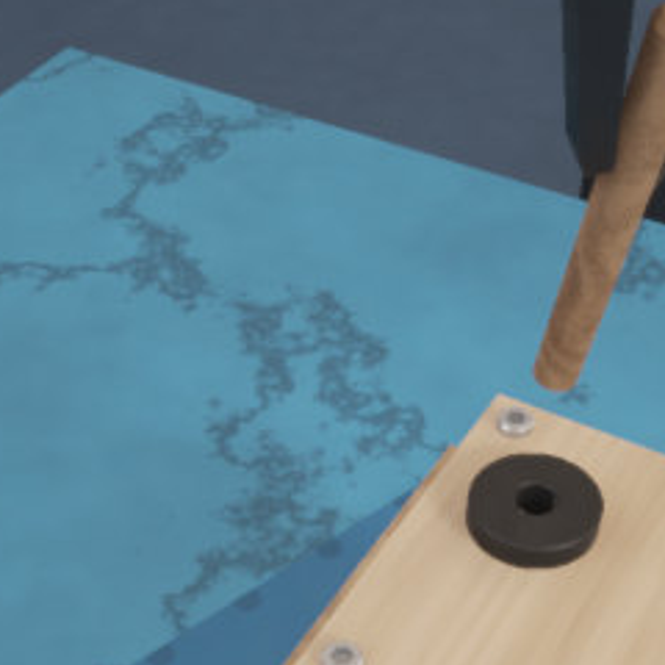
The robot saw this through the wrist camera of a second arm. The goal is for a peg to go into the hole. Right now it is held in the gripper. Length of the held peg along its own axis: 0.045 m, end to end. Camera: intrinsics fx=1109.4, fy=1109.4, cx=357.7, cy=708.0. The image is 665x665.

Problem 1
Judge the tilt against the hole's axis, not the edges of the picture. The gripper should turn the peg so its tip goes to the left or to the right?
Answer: So the tip goes to the right.
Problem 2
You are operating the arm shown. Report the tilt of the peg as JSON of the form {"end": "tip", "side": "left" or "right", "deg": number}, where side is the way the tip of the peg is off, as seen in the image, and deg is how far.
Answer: {"end": "tip", "side": "left", "deg": 8}
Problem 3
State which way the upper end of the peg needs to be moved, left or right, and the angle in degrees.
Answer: Left, 8 degrees
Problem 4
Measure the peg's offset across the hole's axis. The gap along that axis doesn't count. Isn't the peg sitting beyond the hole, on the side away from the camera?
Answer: No
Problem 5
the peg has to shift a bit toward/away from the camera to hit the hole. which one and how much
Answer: away, 3 mm
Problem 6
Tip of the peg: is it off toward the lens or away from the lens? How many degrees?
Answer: Away from the lens, 7°
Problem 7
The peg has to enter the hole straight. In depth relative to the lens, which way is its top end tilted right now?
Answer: Toward the lens
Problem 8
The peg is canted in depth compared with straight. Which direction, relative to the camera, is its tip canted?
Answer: Away from the camera
